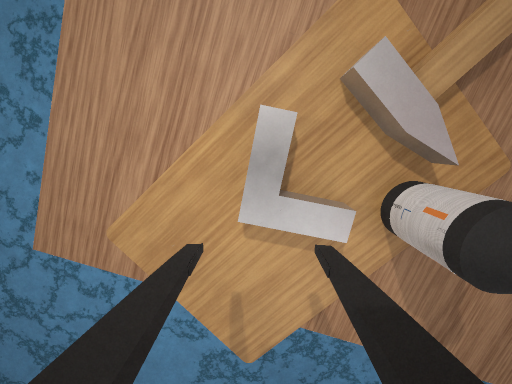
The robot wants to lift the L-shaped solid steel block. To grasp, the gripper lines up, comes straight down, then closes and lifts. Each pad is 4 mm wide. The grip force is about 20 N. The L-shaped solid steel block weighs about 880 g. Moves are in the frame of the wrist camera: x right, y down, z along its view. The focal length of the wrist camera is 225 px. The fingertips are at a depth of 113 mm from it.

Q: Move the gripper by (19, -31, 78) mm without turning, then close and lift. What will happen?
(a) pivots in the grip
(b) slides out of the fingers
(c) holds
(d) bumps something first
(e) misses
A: d
